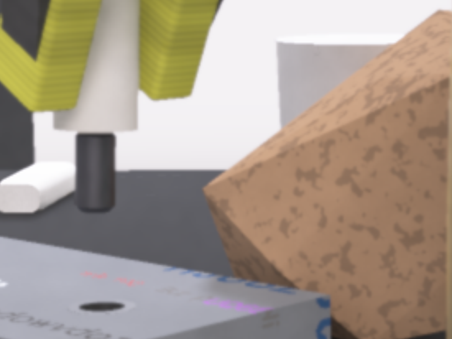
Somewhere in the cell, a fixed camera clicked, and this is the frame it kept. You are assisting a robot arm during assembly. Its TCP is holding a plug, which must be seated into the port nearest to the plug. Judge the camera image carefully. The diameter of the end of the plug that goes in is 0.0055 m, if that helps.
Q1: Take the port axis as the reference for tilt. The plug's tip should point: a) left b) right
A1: b
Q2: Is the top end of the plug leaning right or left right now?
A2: Right
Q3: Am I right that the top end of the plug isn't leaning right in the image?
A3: No
